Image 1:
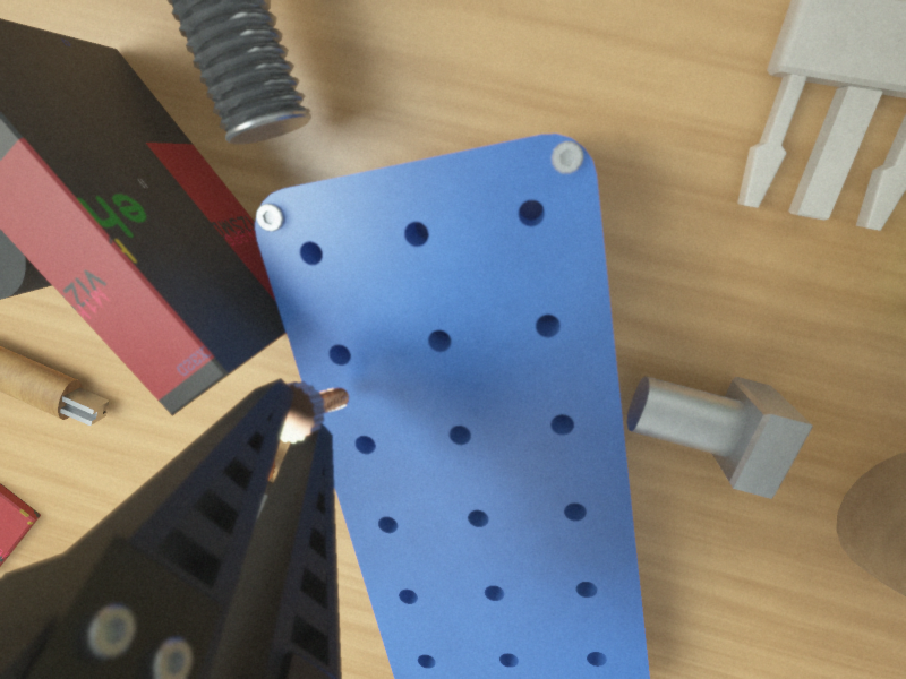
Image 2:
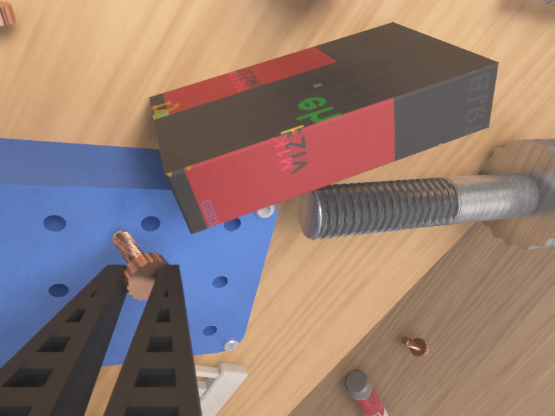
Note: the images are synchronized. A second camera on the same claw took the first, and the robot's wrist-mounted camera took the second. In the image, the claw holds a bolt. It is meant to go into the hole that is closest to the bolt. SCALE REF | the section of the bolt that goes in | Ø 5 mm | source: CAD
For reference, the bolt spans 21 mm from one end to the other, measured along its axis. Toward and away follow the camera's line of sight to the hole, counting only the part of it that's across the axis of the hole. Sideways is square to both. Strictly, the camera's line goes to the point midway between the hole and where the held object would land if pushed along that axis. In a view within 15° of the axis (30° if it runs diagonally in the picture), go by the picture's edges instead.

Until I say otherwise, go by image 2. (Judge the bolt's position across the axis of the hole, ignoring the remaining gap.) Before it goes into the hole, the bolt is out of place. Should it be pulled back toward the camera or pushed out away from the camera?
Pushed out

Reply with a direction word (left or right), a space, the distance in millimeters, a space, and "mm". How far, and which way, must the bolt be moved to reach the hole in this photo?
right 9 mm

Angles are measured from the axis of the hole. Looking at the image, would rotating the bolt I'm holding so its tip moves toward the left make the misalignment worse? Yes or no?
Yes

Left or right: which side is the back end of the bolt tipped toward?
Right
